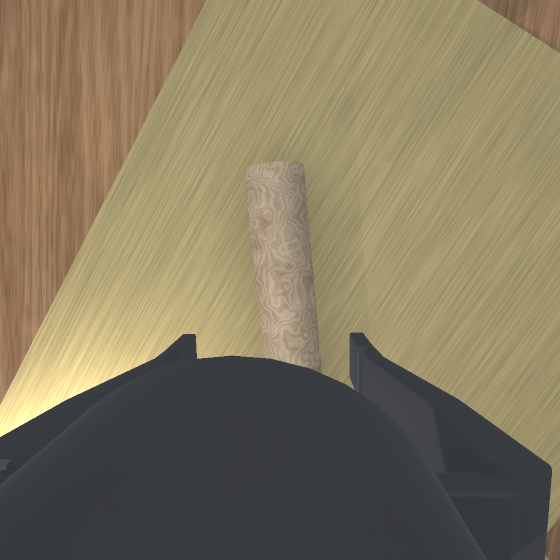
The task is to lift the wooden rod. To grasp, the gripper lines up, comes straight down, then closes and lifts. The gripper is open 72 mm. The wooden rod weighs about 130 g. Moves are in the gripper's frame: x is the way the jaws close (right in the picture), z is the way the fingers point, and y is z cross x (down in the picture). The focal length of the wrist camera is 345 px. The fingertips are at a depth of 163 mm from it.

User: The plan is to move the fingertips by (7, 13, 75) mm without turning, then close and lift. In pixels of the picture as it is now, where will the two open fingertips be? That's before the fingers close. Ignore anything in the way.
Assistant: (237, 337) and (341, 336)

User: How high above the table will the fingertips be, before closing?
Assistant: 18 mm

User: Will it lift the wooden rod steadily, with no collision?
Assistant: Yes.

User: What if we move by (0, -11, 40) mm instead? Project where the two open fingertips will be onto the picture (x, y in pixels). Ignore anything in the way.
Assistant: (214, 315) and (337, 313)

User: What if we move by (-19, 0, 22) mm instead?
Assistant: (173, 342) and (306, 341)

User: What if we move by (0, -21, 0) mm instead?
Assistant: (195, 313) and (349, 311)

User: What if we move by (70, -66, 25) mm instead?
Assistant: (338, 216) and (481, 213)
